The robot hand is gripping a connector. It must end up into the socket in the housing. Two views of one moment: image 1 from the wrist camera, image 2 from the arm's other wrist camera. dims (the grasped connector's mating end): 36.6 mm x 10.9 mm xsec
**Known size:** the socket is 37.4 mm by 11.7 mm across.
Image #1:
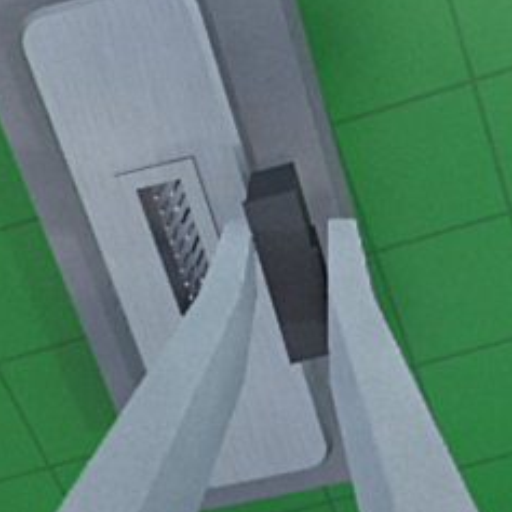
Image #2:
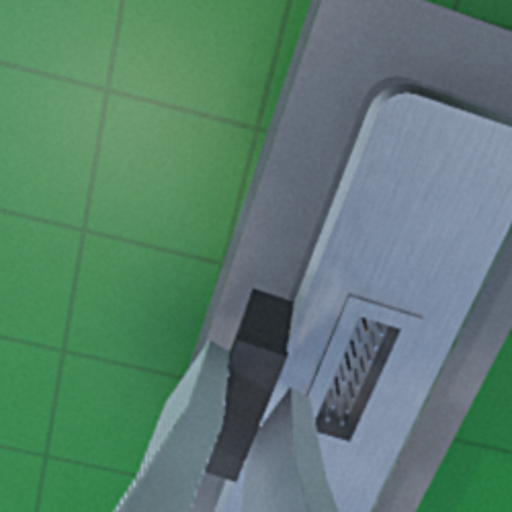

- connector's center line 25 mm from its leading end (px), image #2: (237, 414)
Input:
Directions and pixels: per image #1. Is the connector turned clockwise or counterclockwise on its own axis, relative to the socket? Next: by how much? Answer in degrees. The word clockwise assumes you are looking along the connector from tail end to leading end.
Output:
0°
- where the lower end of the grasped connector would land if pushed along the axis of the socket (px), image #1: (292, 229)
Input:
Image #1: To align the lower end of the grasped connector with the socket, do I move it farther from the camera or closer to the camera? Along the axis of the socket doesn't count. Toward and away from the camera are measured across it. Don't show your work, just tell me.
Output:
farther
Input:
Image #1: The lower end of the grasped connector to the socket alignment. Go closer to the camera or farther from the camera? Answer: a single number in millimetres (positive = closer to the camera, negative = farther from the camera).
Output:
-13.3
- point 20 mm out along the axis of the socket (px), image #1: (163, 291)
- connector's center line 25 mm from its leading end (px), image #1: (292, 278)
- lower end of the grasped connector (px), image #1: (292, 235)
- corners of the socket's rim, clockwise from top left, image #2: (359, 316), (401, 329), (350, 442), (310, 430)
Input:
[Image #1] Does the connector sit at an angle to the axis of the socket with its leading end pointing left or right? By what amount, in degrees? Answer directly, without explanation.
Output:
left, 1°
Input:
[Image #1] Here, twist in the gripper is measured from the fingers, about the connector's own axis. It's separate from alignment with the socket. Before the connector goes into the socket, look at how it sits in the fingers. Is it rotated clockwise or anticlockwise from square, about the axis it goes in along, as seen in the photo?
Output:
It's rotated anticlockwise from square.
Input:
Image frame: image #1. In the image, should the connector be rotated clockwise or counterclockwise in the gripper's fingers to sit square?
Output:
clockwise
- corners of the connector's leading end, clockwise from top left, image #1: (250, 172), (294, 161), (332, 296), (290, 307)
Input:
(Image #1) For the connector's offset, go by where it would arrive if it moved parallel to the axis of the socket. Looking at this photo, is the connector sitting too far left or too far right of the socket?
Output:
It's sitting too far right.
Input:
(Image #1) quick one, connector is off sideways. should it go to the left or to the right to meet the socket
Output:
to the left
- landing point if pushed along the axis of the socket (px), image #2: (252, 345)
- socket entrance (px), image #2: (354, 381)
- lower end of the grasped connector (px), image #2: (251, 352)
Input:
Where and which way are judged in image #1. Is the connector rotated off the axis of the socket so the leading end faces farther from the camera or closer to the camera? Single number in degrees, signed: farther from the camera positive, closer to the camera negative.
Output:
6
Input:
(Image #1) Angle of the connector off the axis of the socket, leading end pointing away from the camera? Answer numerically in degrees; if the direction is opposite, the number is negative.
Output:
6
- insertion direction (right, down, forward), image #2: [0.02, -0.37, 0.93]
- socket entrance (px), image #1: (180, 249)
